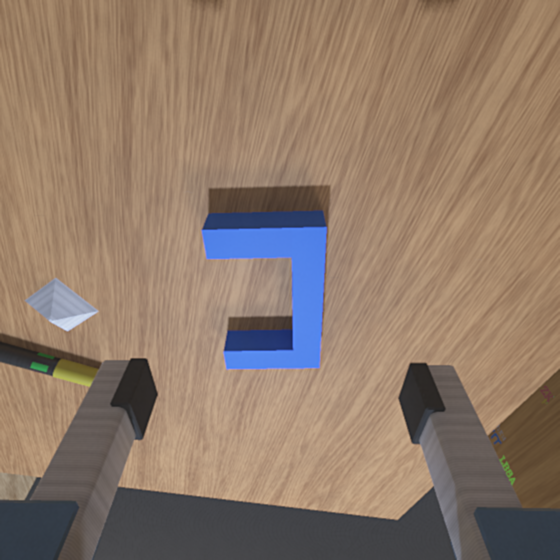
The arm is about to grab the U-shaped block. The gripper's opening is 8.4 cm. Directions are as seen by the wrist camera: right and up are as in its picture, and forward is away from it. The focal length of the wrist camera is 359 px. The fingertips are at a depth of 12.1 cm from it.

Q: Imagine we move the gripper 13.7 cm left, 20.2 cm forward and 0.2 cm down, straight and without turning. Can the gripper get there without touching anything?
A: No

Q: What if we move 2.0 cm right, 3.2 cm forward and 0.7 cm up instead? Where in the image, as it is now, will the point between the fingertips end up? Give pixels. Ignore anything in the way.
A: [326, 341]

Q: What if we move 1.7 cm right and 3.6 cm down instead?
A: [329, 484]
